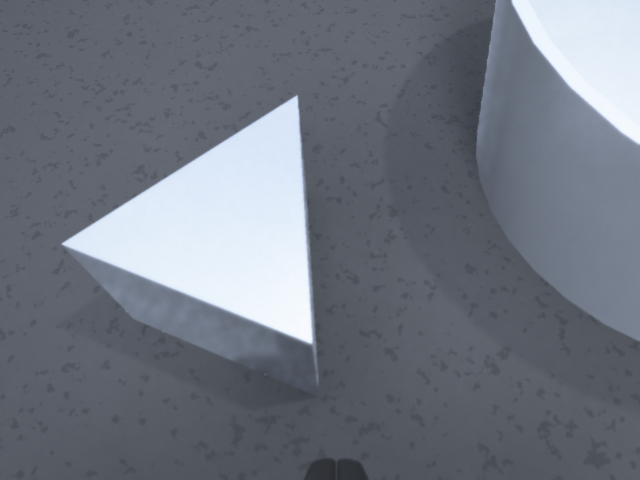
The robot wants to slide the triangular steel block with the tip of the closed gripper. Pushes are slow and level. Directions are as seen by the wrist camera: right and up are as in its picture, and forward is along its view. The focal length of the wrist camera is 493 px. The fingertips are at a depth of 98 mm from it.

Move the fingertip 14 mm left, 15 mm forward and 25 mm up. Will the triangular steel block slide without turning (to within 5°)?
No
